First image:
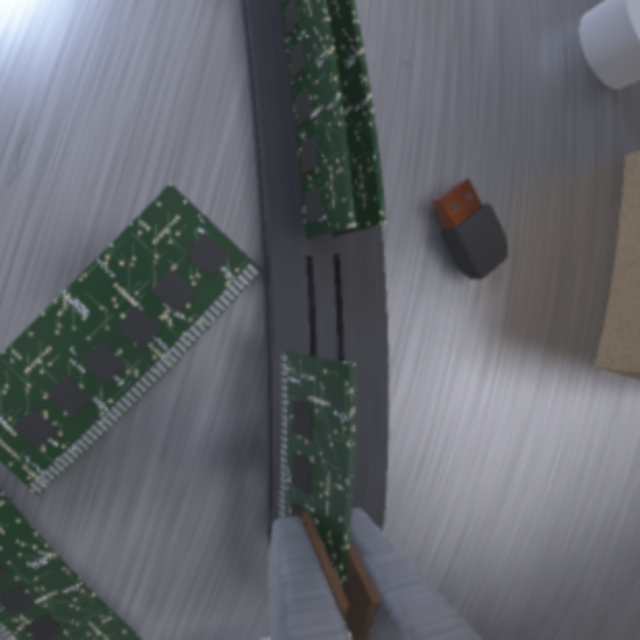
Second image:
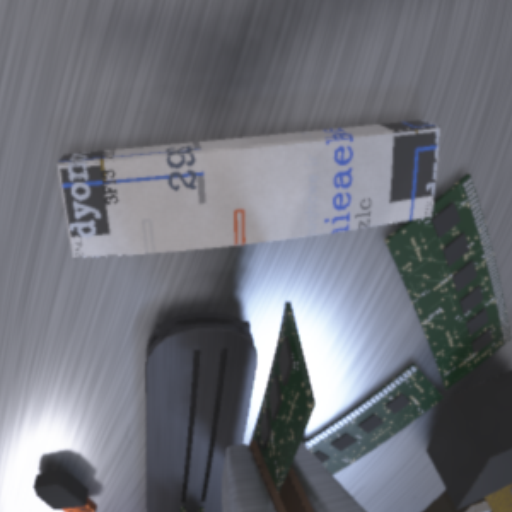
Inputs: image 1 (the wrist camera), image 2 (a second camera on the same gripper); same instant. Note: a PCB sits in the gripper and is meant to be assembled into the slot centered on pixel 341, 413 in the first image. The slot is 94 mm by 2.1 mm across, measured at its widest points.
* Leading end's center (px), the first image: (281, 514)
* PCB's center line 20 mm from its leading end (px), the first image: (312, 541)
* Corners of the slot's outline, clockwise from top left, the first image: (333, 260), (340, 260), (340, 545), (334, 547)
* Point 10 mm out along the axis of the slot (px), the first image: (355, 420)
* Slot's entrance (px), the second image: (189, 441)
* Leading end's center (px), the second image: (260, 413)
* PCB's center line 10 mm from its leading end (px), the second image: (262, 437)
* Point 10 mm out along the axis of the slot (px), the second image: (190, 462)
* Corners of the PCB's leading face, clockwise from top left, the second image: (283, 307), (289, 307), (240, 481), (236, 481)
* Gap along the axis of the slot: 9.3 mm
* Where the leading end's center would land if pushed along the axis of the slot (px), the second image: (255, 394)
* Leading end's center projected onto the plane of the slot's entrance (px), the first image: (272, 501)
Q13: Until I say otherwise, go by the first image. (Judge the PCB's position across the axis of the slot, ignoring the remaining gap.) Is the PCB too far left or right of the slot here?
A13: left
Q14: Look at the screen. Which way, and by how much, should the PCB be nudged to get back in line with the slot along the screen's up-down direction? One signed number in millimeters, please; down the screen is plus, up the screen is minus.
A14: -25.7 mm
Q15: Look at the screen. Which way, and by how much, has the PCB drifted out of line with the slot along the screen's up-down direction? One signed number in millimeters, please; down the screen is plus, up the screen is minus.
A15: +25.7 mm
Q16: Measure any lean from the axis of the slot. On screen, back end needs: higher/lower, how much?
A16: Lower, 2.3°
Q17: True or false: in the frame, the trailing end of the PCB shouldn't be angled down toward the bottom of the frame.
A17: False
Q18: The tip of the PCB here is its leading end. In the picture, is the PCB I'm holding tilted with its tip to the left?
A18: Yes
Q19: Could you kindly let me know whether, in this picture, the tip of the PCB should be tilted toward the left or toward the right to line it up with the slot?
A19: The tip should be tilted toward the right.
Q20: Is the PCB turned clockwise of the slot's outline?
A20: Yes.
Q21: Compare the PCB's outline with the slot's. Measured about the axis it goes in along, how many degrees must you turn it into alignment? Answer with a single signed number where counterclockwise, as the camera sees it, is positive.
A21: +1.8 degrees
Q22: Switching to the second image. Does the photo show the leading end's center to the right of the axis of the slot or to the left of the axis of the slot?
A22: Right
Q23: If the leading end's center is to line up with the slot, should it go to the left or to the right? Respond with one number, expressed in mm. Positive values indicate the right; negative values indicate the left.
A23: -25.0
